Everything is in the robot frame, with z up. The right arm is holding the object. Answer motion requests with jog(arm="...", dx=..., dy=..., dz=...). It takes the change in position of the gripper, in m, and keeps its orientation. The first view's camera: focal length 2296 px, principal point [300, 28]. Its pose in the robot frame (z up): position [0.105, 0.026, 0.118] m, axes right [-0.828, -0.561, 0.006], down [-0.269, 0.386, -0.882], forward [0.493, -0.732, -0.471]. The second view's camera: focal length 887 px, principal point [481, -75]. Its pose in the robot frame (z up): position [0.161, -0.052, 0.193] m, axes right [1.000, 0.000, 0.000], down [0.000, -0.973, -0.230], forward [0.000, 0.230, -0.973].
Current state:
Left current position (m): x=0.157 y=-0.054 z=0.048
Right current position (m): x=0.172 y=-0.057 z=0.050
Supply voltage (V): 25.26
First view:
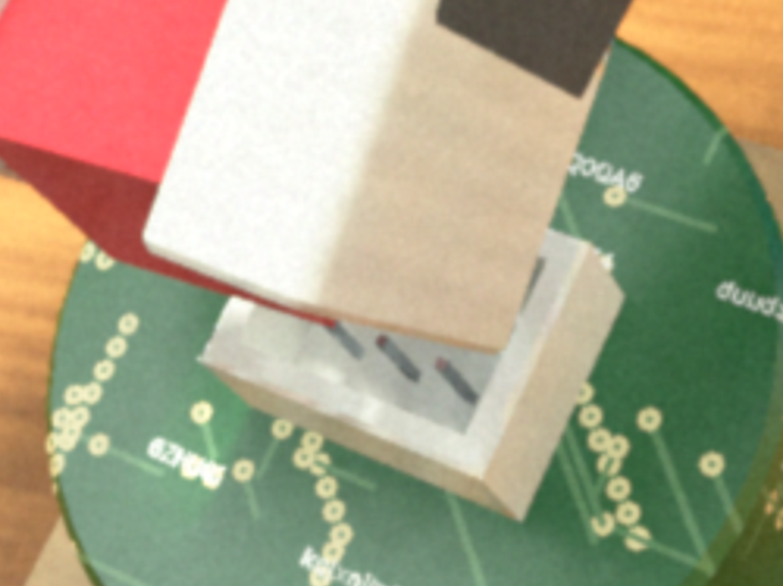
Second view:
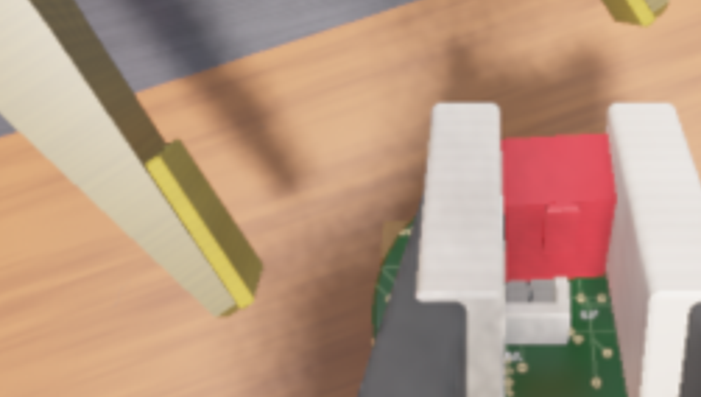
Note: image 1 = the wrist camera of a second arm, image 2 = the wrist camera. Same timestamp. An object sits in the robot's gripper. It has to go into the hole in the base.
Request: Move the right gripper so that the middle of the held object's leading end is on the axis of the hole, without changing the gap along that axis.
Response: jog(arm="right", dx=-0.007, dy=0.000, dz=0.000)
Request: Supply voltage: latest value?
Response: 25.26 V
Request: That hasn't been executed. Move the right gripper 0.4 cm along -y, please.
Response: jog(arm="right", dx=0.000, dy=-0.004, dz=0.000)
